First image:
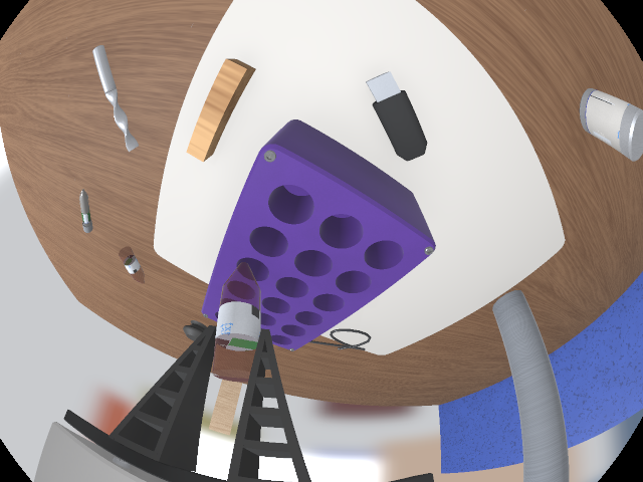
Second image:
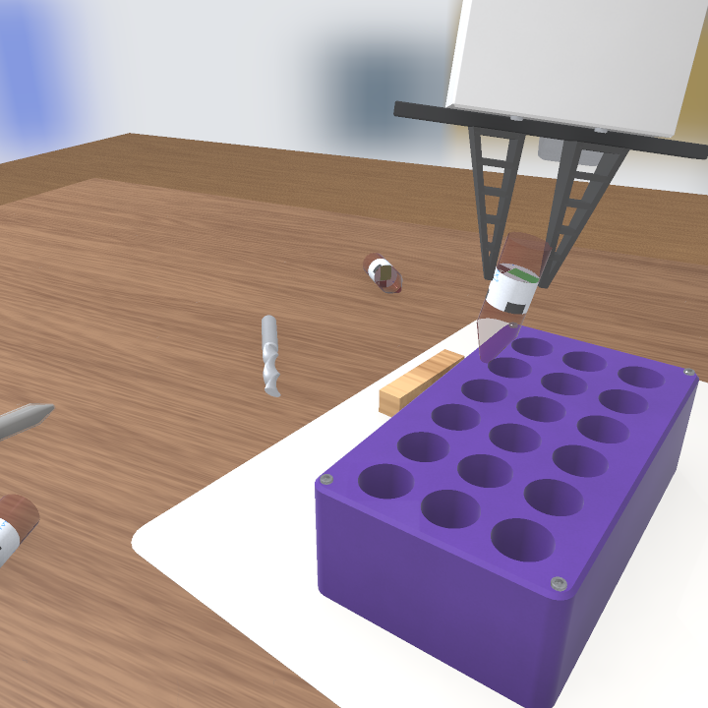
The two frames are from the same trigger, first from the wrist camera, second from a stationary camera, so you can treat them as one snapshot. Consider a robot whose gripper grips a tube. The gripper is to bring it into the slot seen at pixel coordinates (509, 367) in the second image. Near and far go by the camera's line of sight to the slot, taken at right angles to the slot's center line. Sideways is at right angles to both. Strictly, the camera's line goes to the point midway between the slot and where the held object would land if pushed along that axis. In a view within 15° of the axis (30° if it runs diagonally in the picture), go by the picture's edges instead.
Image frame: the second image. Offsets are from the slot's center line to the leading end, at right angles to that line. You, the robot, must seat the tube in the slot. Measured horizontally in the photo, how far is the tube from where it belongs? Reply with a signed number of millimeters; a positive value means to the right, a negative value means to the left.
-12 mm
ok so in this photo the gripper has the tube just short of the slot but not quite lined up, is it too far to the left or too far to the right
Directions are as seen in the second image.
too far to the left
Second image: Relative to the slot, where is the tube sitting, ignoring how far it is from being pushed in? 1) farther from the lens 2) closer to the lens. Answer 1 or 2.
2
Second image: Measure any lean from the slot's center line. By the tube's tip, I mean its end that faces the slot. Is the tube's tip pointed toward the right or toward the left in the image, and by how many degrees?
Toward the left, 13°
